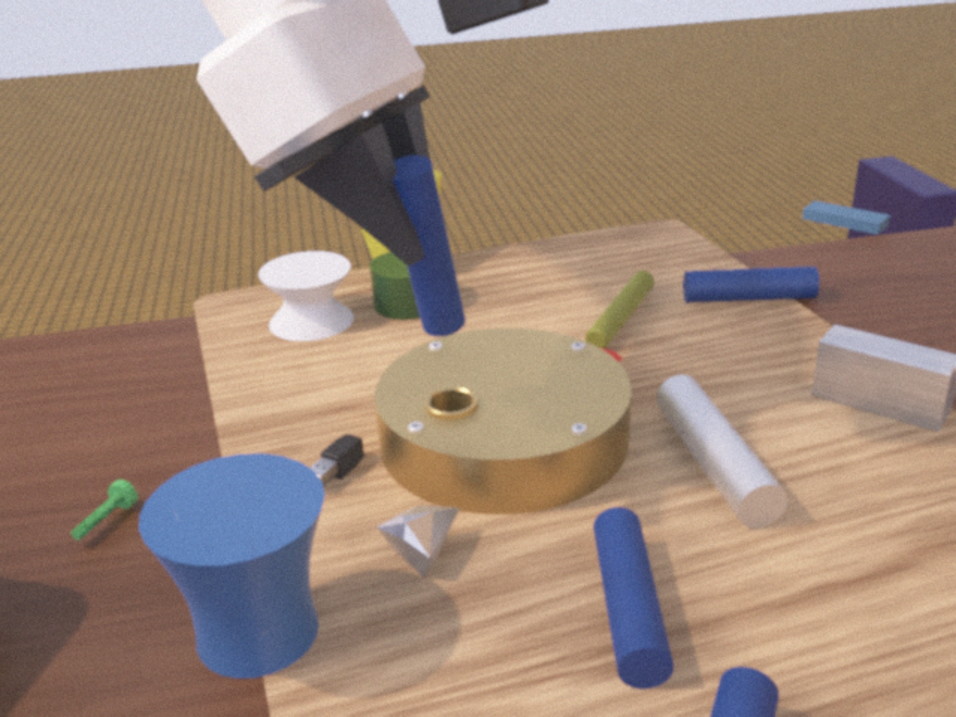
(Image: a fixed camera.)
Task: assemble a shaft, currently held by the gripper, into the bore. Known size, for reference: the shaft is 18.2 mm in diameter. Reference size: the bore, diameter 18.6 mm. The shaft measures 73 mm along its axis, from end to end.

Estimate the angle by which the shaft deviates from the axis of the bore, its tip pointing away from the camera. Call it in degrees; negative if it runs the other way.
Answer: 9.5

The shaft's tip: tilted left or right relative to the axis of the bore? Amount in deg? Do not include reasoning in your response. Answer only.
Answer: 7.7° right

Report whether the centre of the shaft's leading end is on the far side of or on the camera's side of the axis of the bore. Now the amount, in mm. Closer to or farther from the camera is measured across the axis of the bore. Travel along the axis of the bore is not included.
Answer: 0.8 mm to the far side
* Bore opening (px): (451, 399)
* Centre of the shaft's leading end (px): (444, 323)
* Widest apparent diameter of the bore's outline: 43 px
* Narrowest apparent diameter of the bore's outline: 22 px
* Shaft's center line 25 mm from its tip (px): (432, 273)
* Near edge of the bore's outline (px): (452, 410)
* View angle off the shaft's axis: 54.1°
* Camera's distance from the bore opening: 43.0 cm
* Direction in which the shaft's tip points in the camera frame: [0.16, 0.77, 0.62]
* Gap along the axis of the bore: 36.5 mm
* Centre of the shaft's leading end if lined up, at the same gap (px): (446, 323)
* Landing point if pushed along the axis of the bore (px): (448, 398)
